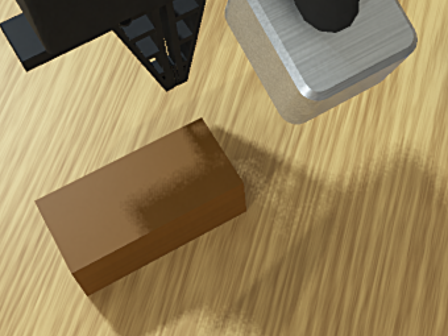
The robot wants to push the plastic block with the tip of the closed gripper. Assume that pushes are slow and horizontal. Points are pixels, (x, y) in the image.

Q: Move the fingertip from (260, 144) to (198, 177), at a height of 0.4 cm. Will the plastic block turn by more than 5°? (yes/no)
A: no
